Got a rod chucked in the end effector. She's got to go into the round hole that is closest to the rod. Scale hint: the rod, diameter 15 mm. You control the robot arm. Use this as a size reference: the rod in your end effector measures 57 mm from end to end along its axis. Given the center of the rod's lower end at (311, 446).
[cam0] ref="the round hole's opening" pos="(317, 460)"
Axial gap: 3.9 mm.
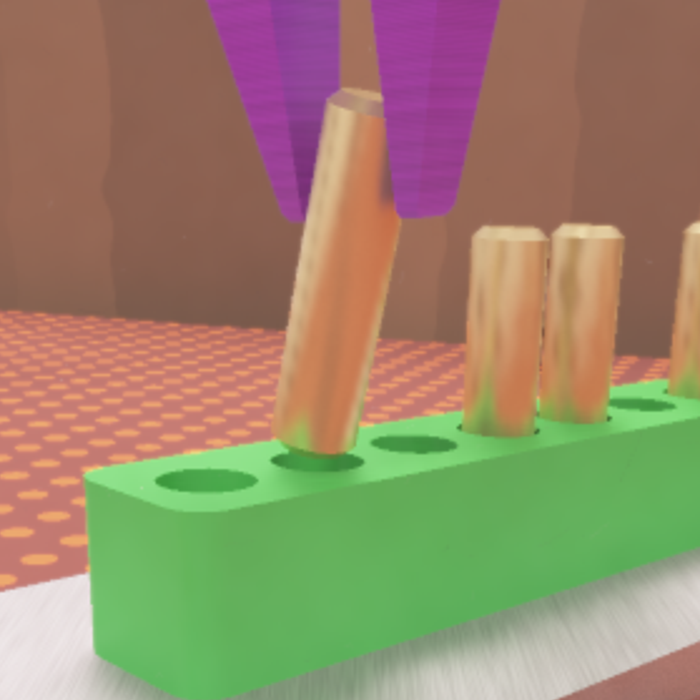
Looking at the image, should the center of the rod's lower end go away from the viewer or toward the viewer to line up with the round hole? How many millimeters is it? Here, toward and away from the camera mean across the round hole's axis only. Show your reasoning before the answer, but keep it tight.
Lower end at (311, 446), round hole at (317, 460)
Gap along the axis ≈ 3.9 mm
Pushed straight in, it lands at (311, 468)
Its miss has a component of 8.1 px toward the viewer
Scale that way ≈ 1.29 px/mm
Offset = 8.1 / 1.29 = 6.3 mm
Answer: 6.3 mm away
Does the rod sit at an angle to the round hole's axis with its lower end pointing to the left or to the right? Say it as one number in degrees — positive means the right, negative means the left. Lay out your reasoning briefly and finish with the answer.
Lower end at (311, 446)
50 mm back along its center line: (367, 146)
If it were straight, that would be at (314, 136)
The difference has a component of 52.4 px to the right
At about 6.38 px/mm, that's 52.4 / 6.38 = 8.2 mm
Its top leans asin(8.2 / 50) = 9° that way, so its lower end points to the left
Answer: -9
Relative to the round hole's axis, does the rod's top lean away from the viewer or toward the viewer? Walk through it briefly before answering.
If it were straight, the rod would be seen about 78° from end-on
It's seen about 69° from end-on
Its top leans 78 - 69 = 9° toward the viewer, so its lower end points away from the viewer
Answer: toward
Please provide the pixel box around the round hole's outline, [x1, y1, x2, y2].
[269, 450, 365, 471]
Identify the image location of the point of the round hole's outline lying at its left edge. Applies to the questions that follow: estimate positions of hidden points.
(269, 459)
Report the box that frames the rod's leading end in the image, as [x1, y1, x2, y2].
[280, 434, 342, 459]
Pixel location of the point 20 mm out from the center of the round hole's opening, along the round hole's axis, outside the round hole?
(319, 347)
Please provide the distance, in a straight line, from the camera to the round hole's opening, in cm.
22.8 cm
